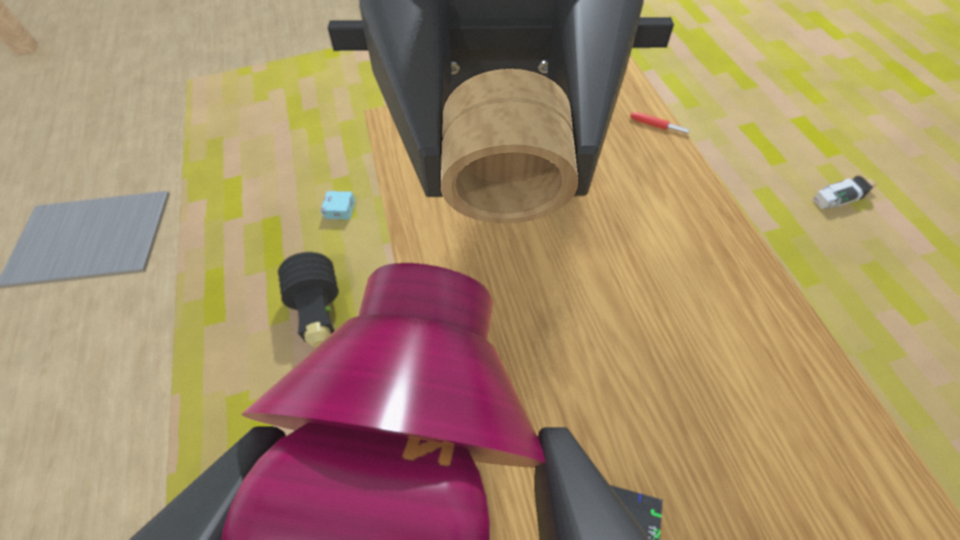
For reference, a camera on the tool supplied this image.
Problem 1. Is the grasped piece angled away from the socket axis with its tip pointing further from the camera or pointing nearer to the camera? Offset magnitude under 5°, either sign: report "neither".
neither
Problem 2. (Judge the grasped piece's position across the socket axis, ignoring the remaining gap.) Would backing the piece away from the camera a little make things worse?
No
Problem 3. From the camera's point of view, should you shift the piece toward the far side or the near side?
The far side
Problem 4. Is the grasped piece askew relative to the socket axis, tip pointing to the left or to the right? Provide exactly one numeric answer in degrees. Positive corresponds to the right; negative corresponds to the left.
9
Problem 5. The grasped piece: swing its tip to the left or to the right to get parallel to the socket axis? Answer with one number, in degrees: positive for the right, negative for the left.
-9
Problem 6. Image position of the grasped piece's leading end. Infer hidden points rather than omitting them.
[431, 288]
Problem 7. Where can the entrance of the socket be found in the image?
[508, 188]
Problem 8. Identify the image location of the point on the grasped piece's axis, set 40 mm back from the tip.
[389, 496]
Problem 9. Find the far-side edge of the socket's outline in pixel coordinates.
[505, 216]
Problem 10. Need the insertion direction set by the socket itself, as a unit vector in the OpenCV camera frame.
[-0.01, -0.91, 0.42]
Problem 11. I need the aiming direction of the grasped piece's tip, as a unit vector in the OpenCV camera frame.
[0.15, -0.91, 0.40]
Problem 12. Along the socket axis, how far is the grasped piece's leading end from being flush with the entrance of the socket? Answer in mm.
30.8 mm
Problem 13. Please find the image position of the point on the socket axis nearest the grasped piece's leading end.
[513, 303]
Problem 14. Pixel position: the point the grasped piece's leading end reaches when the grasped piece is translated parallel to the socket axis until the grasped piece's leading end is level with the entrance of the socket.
[436, 167]
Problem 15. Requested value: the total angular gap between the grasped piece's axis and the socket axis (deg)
9°
